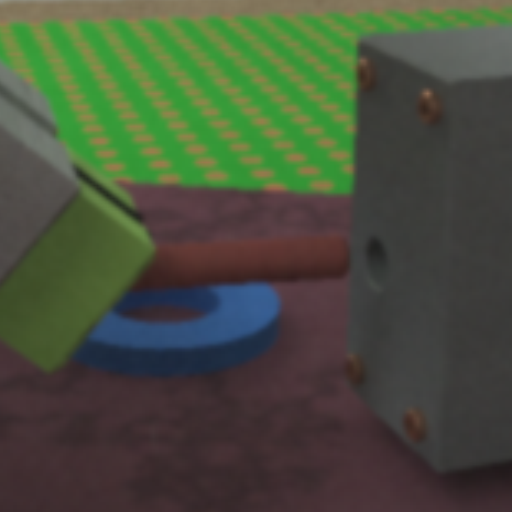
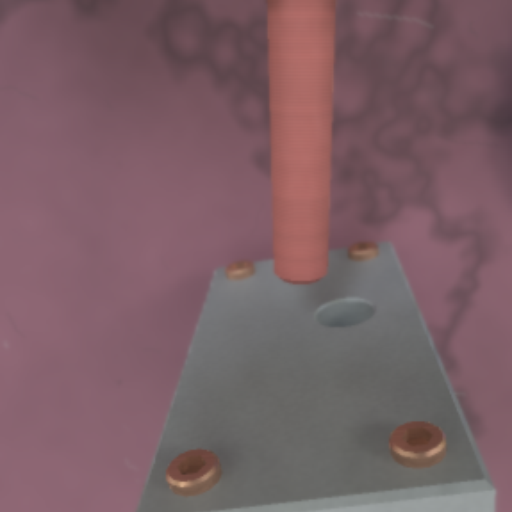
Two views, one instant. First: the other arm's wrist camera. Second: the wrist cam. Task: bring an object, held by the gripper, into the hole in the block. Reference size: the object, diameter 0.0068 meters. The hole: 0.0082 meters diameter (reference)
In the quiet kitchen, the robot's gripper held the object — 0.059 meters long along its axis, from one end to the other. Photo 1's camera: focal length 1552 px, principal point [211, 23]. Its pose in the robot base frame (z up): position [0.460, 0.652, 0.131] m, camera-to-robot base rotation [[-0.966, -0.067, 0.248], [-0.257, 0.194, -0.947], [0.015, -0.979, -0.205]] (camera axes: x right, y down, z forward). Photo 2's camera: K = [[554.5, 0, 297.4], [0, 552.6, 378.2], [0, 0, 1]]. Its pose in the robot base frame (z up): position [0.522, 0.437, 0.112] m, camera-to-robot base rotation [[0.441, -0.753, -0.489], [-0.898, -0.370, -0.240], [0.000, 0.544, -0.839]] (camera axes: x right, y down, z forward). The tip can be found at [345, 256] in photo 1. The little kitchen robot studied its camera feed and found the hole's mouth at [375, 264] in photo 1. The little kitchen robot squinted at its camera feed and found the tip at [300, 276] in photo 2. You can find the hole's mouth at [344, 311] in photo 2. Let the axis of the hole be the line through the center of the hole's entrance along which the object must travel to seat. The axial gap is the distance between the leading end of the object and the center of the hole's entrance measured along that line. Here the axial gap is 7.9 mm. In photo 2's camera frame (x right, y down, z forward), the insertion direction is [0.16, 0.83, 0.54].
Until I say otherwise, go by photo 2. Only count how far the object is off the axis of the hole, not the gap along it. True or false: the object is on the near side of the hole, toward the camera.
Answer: True
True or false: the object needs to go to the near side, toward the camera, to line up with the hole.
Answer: False
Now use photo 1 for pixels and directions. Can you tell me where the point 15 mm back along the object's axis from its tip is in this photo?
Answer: [252, 262]
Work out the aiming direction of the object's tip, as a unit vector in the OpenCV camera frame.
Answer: [0.98, -0.03, 0.19]
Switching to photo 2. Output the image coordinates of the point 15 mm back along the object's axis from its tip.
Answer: [301, 151]
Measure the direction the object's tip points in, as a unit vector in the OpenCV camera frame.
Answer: [0.00, 0.84, 0.54]
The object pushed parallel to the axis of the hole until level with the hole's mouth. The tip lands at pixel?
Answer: [310, 330]
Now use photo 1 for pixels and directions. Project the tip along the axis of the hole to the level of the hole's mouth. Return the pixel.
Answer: [391, 250]
